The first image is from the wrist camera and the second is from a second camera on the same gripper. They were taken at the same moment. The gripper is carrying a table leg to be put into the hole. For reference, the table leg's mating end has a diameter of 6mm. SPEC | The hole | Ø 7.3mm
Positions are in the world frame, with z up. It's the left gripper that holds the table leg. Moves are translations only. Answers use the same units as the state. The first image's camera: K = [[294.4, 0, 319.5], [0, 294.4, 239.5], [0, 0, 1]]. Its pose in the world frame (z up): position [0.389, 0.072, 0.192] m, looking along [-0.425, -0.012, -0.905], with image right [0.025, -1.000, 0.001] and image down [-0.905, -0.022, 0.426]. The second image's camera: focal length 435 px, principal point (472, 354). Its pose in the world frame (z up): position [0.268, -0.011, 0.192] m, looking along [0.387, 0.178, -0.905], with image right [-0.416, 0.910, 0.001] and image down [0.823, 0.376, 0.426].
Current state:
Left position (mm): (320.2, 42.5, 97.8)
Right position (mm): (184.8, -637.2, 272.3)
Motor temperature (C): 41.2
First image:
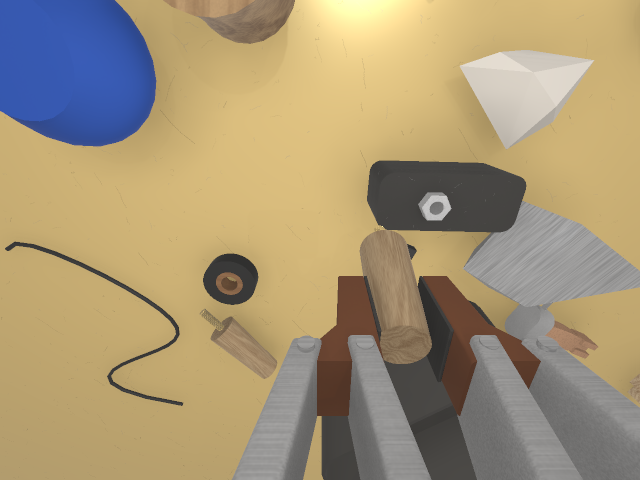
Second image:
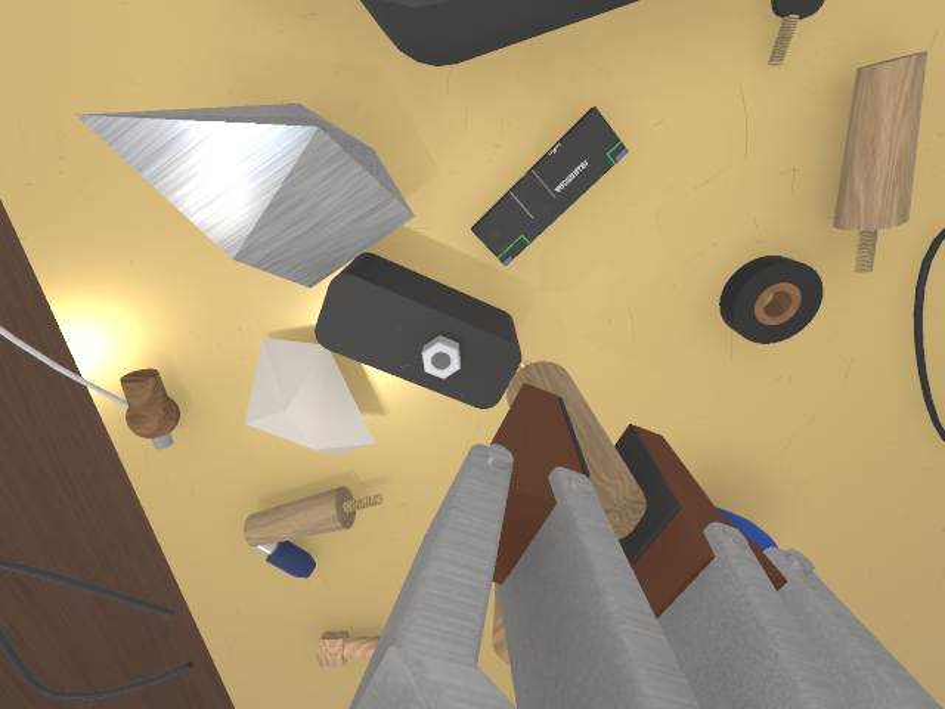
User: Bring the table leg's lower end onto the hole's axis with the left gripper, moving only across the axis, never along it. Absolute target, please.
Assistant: (332.4, 12.7, 97.8)
